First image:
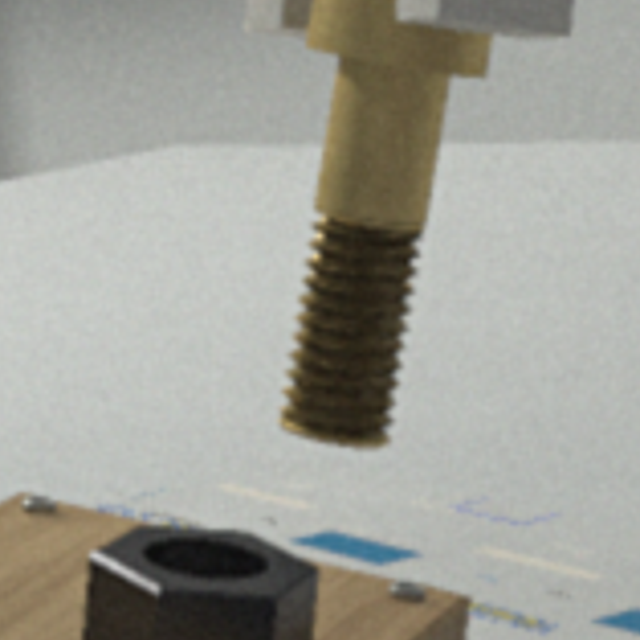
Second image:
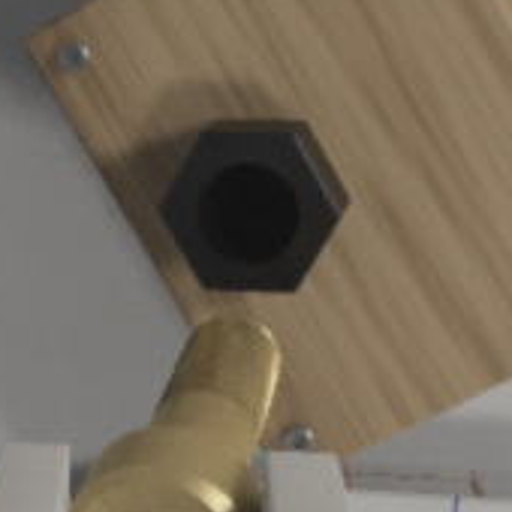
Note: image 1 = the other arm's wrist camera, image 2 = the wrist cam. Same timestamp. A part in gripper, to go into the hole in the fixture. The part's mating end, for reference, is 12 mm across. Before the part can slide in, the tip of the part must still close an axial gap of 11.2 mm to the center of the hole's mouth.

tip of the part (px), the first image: [333, 435]
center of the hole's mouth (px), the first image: [205, 558]
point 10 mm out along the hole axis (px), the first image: [214, 459]
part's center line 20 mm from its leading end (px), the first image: [365, 241]
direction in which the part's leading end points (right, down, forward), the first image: [-0.16, 0.99, 0.02]
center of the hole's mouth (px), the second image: [247, 214]
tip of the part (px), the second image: [233, 358]
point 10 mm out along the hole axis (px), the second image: [233, 232]
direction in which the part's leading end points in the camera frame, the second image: [0.20, -0.35, 0.92]
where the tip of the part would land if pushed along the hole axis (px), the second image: [248, 332]
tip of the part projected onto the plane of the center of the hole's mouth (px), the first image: [322, 541]
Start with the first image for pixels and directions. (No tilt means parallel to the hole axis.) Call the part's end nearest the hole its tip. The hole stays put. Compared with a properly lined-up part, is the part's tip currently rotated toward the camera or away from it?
The tip is rotated 5° toward the camera.
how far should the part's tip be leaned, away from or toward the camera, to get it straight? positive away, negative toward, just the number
+5°
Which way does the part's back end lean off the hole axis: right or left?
right
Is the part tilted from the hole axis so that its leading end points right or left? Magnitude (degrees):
4° left
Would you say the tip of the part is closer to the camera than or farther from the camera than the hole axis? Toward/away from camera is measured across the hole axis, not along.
farther
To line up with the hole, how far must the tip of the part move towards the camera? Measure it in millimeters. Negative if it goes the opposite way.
9.7
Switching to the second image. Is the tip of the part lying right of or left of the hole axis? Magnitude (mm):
0.3 mm right
